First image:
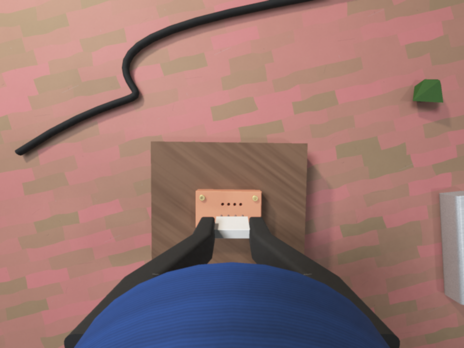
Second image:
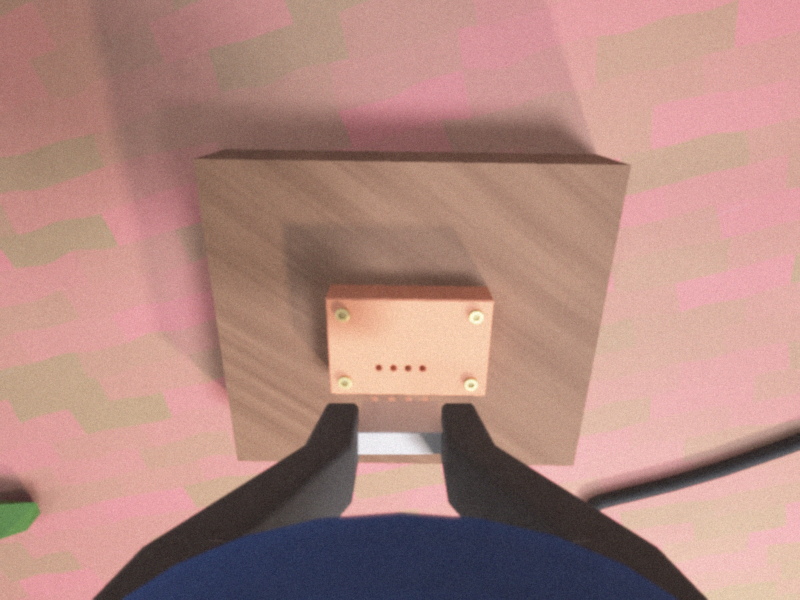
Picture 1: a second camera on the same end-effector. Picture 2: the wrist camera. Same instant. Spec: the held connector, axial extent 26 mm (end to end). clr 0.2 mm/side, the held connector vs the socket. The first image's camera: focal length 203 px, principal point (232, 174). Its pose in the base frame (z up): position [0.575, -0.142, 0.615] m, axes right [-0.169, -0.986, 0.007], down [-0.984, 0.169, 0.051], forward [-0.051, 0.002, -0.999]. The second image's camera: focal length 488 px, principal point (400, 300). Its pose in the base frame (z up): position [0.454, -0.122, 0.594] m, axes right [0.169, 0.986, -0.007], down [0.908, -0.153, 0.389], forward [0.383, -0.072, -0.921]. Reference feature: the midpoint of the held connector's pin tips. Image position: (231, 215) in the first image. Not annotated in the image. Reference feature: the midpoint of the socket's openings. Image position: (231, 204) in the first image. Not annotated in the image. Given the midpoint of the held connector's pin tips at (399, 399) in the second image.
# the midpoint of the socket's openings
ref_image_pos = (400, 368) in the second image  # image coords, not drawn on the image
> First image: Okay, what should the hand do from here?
Swing the held connector's rear end 10.0 deg toward the top of the picture, pivoting on its leading end. Shift the held connector 3.4 mm toward the top of the picture. Then push it straight in.
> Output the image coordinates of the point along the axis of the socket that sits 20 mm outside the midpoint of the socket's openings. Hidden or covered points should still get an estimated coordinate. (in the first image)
(231, 209)
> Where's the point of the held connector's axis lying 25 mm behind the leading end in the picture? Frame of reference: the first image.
(231, 233)
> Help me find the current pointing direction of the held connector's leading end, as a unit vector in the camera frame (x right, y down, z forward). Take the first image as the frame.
[0.00, -0.22, 0.97]
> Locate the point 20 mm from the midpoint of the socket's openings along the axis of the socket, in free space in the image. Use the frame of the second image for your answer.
(400, 401)
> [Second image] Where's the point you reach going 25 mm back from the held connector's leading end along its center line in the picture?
(399, 441)
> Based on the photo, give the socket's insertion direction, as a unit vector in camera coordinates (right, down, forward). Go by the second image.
[0.01, -0.39, 0.92]
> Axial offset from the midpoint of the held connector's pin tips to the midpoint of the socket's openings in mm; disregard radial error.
24.0 mm
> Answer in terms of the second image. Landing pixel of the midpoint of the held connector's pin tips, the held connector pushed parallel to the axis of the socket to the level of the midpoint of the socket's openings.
(400, 359)
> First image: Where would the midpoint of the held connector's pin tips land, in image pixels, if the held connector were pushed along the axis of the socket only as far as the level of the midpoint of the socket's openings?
(231, 208)
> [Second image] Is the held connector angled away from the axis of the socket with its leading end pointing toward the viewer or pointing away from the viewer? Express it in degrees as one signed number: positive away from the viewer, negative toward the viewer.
10.0
